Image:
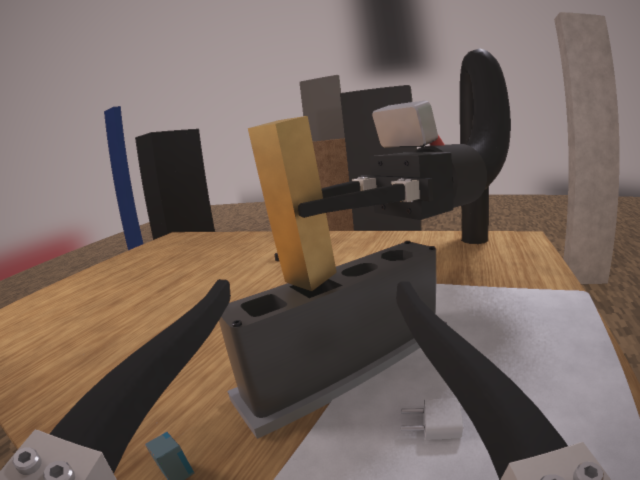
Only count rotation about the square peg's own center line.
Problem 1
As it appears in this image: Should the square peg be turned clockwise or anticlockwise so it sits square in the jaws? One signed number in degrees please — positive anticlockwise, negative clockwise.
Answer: -13.2
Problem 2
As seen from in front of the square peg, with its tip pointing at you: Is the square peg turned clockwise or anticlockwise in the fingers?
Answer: clockwise
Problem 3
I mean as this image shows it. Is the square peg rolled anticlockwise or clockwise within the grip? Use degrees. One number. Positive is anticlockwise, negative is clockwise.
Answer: 13.2
